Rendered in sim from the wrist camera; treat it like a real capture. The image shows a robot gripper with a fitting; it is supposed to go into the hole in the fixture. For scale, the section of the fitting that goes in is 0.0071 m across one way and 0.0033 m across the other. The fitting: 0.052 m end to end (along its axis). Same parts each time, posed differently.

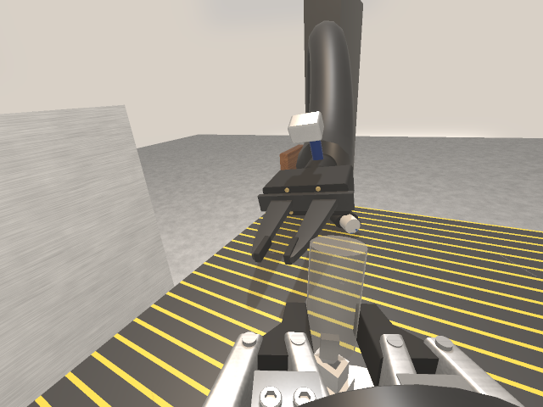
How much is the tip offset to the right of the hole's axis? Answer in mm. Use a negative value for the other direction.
-0.8

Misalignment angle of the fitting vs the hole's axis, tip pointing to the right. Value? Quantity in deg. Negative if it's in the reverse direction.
-3

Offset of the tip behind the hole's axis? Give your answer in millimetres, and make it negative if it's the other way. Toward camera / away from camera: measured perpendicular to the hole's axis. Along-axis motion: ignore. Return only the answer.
-1.2

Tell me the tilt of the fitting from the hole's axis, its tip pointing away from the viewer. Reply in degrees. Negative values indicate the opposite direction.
-7

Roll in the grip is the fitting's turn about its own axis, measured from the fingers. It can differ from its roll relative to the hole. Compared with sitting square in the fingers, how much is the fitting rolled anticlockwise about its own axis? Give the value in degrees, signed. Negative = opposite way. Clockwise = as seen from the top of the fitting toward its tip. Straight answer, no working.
-7
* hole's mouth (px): (329, 359)
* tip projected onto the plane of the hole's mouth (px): (327, 362)

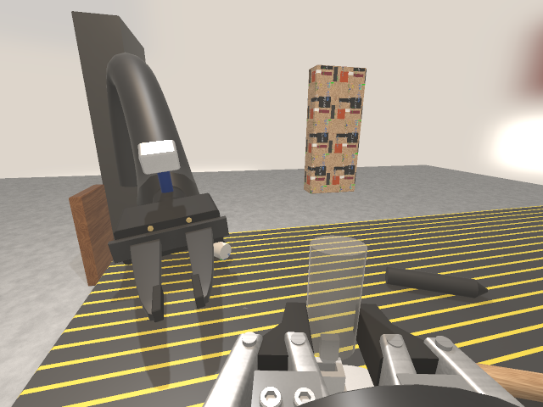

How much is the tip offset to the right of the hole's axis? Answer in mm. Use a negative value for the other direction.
0.0

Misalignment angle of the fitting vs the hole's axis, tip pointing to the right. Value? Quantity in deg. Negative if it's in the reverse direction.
0

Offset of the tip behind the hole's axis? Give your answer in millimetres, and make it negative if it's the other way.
0.0

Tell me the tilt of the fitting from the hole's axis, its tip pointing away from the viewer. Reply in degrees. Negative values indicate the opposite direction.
0

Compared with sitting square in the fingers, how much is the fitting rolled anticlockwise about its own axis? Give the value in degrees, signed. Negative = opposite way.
0
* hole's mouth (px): (327, 366)
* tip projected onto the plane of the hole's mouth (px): (327, 366)

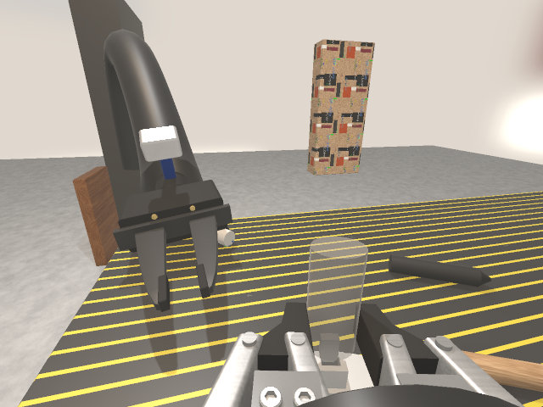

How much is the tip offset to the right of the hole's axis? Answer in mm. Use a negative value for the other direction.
-1.2

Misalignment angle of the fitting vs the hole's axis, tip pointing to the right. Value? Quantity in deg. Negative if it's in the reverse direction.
1

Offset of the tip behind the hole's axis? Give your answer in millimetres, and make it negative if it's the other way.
-2.0

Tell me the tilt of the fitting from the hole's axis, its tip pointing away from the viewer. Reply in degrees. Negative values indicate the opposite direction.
-2

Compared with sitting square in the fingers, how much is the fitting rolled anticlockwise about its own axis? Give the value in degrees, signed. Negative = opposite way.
0
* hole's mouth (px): (330, 360)
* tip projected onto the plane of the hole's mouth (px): (327, 364)
